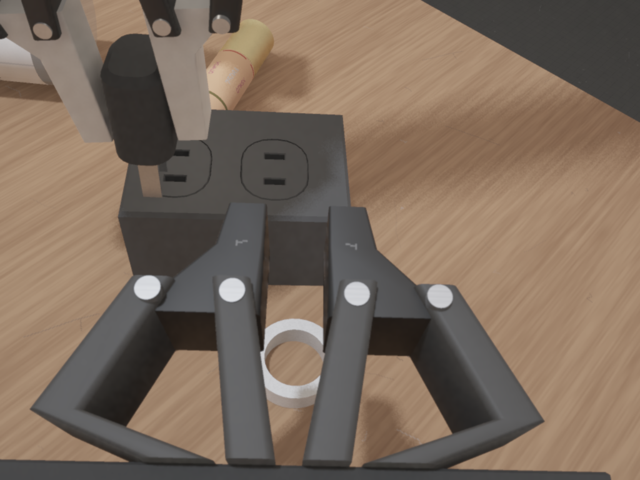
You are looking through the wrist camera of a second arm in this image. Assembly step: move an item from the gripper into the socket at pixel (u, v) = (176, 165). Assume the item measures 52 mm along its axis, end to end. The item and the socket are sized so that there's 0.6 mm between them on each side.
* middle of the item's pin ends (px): [156, 183]
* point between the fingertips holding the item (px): [148, 125]
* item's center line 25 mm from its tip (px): [147, 127]
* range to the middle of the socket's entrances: 23.6 cm
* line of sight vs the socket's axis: 44°
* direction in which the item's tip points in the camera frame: [-0.09, 0.64, 0.76]
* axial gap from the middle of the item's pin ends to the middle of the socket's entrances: 2.3 mm
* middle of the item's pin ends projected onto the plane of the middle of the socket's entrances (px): [156, 187]
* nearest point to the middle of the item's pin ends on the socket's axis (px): [176, 160]
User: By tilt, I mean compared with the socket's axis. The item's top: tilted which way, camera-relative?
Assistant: Away from the camera.
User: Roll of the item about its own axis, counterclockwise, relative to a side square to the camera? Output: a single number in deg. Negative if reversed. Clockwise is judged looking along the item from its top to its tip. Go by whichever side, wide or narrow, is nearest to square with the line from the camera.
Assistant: -15
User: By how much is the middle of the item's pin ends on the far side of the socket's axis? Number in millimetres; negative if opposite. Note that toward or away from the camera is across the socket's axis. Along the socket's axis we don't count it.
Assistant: -9.6
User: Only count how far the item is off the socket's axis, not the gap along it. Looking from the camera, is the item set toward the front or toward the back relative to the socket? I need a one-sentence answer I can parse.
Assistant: It is set toward the front.
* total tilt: 3°
